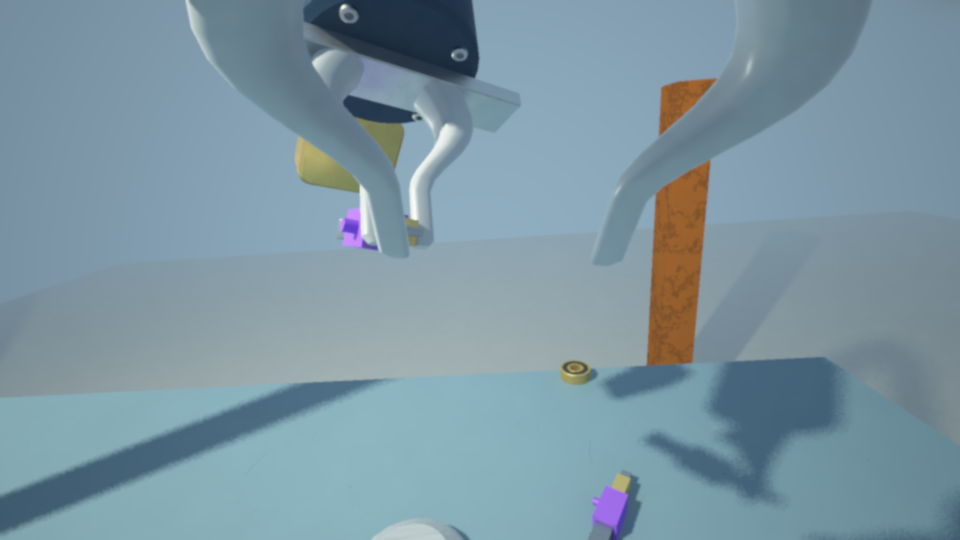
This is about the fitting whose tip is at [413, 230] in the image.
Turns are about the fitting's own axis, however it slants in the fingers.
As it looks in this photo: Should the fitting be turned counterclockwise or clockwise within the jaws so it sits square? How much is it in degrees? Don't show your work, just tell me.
counterclockwise, 4.8 deg
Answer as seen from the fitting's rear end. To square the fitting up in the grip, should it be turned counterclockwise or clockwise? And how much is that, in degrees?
clockwise, 4.8 deg
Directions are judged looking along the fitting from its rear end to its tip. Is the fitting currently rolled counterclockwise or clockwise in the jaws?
counterclockwise
